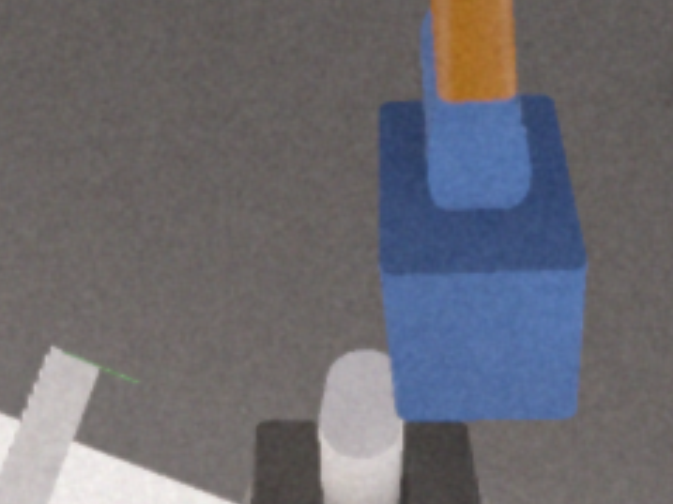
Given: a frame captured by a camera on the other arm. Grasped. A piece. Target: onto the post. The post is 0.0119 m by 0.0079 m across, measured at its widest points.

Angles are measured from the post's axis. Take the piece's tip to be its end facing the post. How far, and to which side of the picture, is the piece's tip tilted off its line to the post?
5.1° to the right
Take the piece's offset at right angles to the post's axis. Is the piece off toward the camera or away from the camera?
away from the camera
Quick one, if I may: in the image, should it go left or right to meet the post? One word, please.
left
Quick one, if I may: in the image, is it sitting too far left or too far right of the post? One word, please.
right
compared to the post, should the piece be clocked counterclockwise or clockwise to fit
clockwise
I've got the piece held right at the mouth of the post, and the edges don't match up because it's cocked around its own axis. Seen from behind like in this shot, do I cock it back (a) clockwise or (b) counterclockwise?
a
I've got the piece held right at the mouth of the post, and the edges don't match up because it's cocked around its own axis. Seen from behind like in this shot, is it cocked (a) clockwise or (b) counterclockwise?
b
